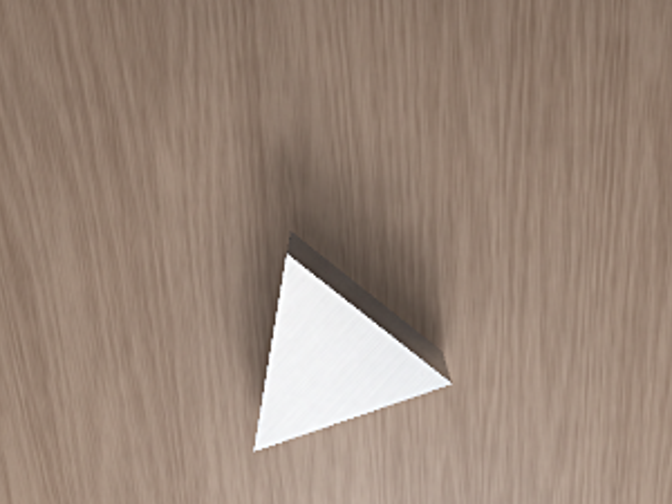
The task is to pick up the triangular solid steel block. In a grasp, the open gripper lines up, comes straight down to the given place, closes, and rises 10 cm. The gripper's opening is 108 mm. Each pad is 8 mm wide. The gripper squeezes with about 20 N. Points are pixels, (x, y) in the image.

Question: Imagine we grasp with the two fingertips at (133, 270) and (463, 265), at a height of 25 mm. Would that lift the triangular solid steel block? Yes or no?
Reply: No
